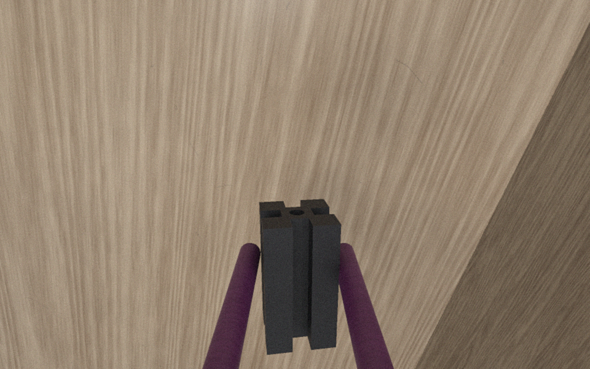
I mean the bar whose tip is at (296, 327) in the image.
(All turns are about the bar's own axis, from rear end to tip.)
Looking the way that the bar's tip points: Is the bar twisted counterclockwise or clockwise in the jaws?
Counterclockwise
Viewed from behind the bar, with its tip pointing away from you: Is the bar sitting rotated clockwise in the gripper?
No
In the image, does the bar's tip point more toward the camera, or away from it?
Away
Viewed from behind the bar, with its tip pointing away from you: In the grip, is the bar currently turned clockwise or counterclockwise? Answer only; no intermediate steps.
Counterclockwise
